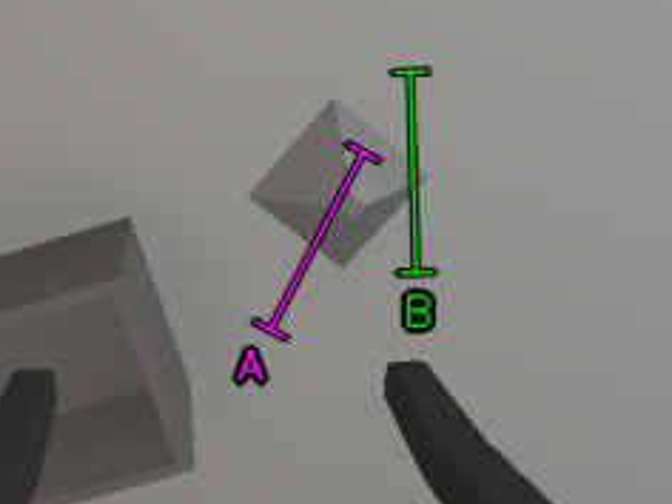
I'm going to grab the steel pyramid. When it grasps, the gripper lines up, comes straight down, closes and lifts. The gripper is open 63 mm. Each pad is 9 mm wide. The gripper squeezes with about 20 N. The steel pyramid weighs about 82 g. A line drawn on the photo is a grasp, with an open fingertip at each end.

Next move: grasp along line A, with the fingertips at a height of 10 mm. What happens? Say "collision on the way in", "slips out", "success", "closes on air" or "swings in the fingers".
slips out
